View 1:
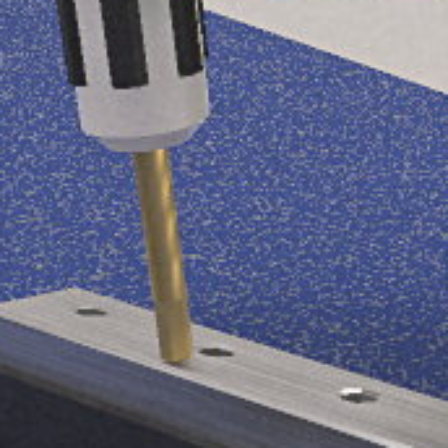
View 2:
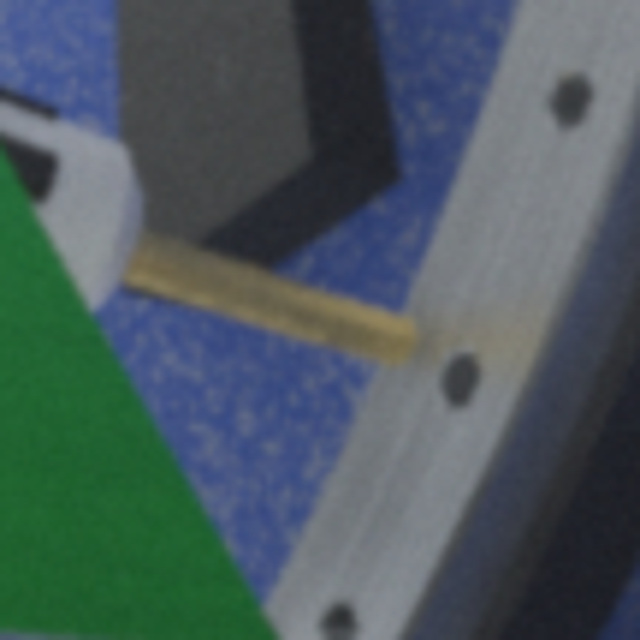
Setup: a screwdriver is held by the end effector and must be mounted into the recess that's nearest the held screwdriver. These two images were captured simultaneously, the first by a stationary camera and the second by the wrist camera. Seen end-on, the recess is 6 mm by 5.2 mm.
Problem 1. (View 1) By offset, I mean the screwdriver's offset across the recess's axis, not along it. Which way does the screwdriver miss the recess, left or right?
left

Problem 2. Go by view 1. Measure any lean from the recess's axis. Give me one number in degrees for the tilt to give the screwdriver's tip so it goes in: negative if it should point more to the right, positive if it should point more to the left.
+9°

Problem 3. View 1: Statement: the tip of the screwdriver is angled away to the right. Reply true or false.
true

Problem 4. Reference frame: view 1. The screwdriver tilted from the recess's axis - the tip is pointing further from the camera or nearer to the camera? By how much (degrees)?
Further, 6°

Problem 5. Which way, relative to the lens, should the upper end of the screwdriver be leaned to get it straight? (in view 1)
Away from the lens

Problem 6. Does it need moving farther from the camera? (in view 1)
Yes.

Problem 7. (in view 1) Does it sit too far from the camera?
No.

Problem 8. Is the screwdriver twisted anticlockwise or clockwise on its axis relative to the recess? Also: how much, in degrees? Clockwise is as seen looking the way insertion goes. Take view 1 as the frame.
Unclear from this view: probably between 18° clockwise and 16° anticlockwise. I'd look again from closer, or from another side.
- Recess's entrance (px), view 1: (215, 350)
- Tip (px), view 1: (177, 357)
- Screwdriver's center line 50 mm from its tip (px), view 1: (133, 26)
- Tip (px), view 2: (404, 344)
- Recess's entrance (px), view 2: (457, 379)
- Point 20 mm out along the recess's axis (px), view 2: (296, 354)
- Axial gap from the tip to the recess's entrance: 0.6 mm
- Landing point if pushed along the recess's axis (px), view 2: (409, 345)
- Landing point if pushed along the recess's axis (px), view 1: (177, 360)
